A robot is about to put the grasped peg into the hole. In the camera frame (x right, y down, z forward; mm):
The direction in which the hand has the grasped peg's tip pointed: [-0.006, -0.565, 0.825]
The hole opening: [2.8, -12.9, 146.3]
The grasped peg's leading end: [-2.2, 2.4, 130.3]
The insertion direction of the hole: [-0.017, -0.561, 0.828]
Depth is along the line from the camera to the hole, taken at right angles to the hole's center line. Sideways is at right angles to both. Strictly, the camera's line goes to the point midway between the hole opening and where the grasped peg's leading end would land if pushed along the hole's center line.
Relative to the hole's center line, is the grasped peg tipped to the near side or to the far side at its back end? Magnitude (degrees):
0 degrees

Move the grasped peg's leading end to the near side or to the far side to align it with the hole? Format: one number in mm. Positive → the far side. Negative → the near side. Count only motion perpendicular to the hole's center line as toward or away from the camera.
-3

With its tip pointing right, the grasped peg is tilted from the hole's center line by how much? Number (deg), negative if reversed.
1

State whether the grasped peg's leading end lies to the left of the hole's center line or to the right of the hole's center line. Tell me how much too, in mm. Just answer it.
left, 5 mm
